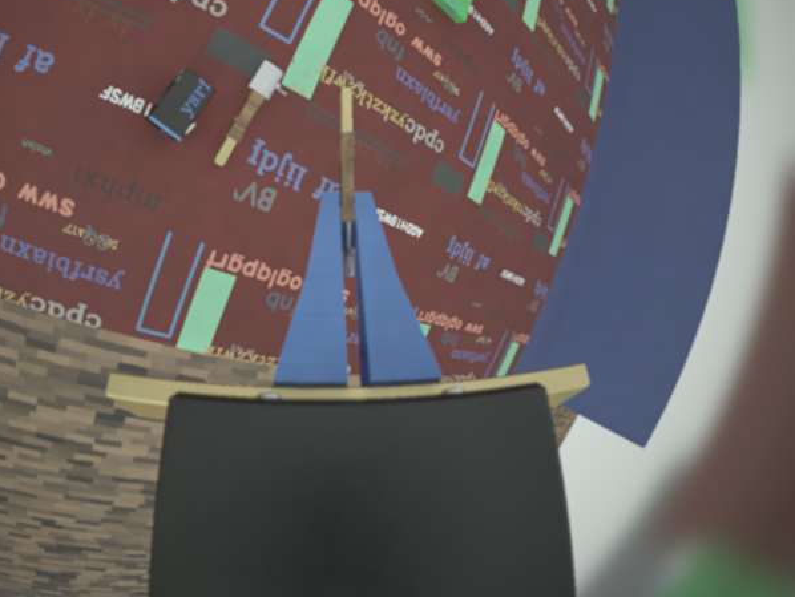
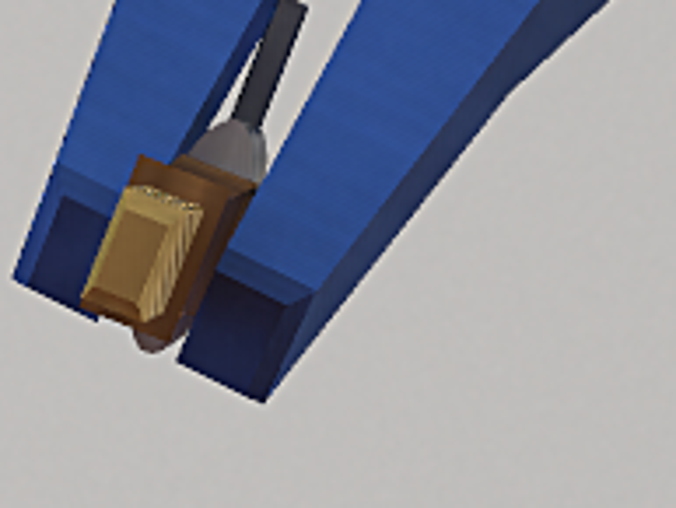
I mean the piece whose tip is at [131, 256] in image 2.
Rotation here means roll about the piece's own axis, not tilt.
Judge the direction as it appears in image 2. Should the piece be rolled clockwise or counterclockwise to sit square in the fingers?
Clockwise
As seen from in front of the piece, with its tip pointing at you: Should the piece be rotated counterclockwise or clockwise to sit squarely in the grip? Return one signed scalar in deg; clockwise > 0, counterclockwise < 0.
+5
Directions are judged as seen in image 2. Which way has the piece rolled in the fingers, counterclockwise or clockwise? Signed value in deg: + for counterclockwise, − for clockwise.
+5
